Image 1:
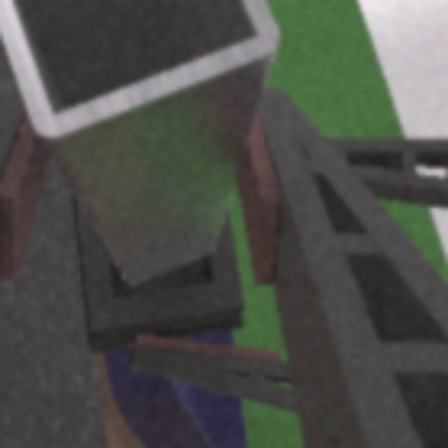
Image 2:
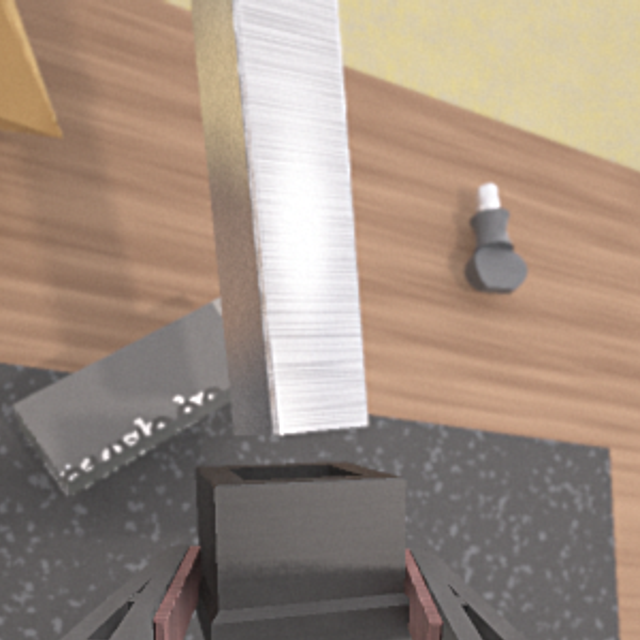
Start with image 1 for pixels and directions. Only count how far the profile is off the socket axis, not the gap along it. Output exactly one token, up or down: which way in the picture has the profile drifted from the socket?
up
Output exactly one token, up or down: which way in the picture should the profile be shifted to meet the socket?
down
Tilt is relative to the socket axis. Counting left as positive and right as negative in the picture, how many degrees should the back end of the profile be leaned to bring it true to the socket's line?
-2°
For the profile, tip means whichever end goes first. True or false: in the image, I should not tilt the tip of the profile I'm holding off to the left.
False
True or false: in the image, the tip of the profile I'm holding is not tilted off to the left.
True
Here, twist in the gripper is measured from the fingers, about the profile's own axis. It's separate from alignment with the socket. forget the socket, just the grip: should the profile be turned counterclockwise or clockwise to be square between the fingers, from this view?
clockwise
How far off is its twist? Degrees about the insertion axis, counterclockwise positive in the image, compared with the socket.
+13
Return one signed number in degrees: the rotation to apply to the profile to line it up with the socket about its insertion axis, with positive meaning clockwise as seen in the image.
13
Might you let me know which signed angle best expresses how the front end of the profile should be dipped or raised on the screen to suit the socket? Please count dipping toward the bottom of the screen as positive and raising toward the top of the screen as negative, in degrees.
+4°
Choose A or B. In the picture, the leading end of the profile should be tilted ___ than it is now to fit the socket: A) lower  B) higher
A
